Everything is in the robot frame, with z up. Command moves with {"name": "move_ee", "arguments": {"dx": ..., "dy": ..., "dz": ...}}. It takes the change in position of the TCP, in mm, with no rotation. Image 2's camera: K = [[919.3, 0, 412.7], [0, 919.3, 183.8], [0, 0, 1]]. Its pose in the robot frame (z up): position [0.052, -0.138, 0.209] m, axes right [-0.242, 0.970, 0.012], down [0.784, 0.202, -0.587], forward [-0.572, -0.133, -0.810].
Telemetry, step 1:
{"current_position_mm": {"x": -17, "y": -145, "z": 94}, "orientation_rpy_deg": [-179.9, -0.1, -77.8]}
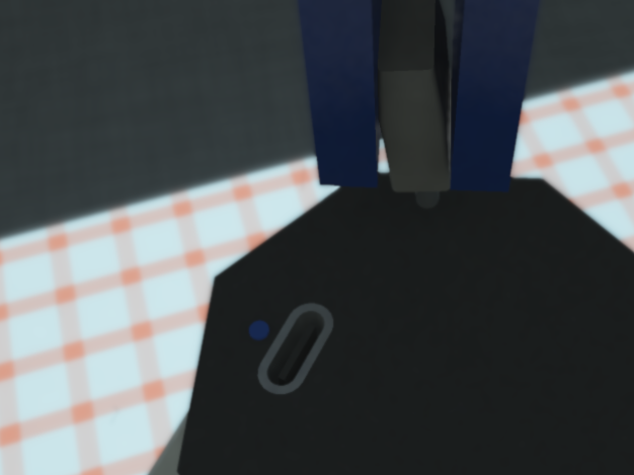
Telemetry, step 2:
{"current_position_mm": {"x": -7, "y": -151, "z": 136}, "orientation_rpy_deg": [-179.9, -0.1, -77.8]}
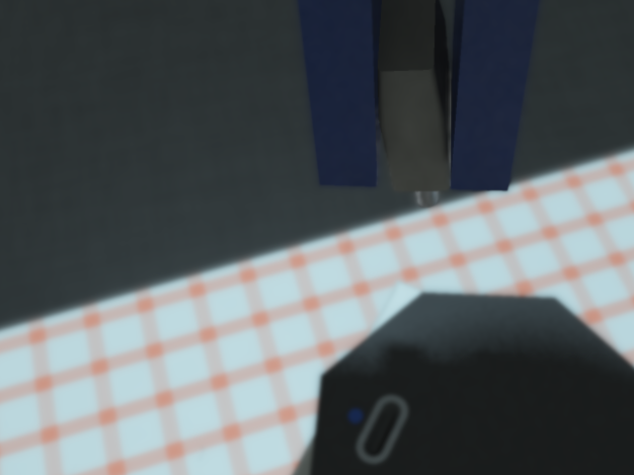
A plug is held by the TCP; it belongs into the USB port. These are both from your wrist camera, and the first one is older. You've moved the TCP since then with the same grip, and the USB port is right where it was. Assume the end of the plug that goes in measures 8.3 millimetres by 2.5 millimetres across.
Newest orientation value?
[-179.9, -0.1, -77.8]

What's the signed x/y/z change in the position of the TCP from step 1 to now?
{"x": 10, "y": -6, "z": 42}

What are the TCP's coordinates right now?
{"x": -7, "y": -151, "z": 136}
